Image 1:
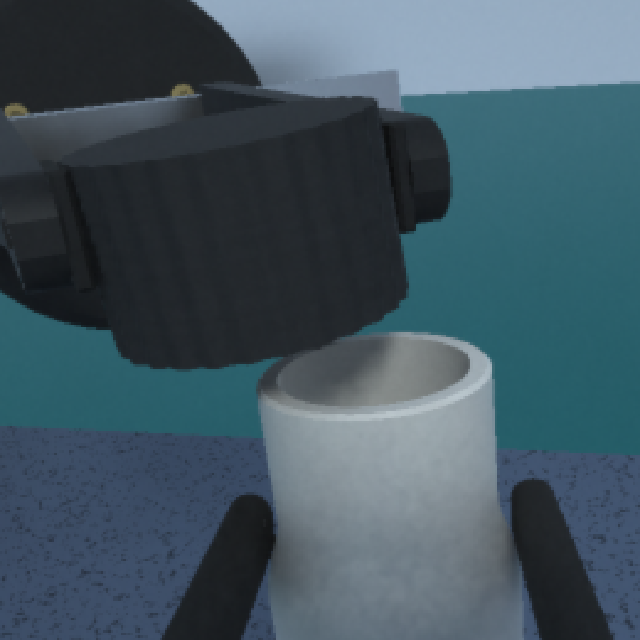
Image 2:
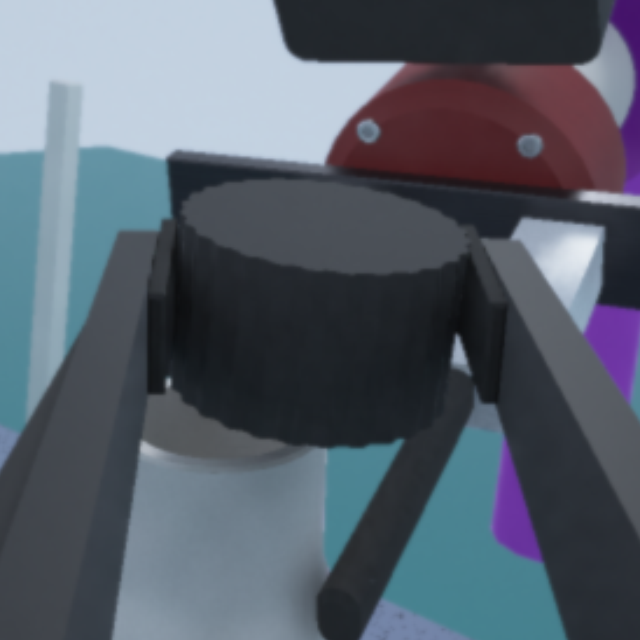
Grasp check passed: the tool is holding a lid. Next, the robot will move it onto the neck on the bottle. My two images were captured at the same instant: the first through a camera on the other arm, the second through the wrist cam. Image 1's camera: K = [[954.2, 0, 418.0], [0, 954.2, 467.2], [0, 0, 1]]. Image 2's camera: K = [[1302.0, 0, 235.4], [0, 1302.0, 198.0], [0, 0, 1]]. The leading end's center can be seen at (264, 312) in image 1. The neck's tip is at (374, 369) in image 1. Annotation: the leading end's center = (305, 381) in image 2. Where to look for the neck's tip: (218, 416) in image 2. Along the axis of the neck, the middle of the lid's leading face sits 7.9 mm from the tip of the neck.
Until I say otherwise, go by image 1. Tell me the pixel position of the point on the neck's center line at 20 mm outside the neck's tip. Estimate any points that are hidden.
(357, 203)

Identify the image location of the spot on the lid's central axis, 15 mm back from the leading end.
(233, 186)

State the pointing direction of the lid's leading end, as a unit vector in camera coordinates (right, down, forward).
[0.16, 0.88, 0.45]

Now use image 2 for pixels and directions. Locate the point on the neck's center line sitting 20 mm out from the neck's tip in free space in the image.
(219, 274)

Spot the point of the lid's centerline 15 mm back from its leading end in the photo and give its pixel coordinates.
(319, 270)

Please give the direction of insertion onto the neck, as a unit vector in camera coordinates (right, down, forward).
[-0.01, 0.96, 0.28]

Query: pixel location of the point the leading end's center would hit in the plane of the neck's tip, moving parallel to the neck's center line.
(303, 438)

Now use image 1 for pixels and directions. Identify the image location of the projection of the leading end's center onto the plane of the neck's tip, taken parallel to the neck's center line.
(273, 374)

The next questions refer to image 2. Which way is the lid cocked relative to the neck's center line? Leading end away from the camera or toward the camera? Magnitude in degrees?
away, 0.9 deg

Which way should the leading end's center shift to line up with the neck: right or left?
left

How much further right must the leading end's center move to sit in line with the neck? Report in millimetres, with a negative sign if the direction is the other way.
-11.2

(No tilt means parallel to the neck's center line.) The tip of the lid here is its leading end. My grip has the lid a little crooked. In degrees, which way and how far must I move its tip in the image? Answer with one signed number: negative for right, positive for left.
-4.9°

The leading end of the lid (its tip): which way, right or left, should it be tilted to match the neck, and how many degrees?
Right, 4.9°

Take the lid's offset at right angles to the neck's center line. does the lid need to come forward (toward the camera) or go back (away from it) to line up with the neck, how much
back, 5.6 mm

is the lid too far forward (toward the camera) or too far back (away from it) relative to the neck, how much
too far forward, 5.6 mm

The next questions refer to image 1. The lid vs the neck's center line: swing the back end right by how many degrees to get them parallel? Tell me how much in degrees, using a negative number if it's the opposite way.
+4.9
